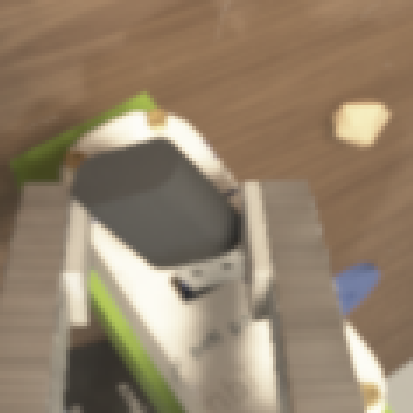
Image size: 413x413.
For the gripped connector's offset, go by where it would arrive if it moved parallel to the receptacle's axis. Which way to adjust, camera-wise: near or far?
Far.
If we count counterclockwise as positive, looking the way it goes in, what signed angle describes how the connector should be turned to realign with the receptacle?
31°
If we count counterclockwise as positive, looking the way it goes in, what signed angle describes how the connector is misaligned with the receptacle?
-31°
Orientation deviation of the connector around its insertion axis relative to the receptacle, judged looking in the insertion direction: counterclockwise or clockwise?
clockwise
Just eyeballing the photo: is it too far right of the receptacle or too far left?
It's too far right.
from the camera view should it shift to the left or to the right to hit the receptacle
to the left
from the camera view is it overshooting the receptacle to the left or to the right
to the right
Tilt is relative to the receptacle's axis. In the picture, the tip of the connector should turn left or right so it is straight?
left
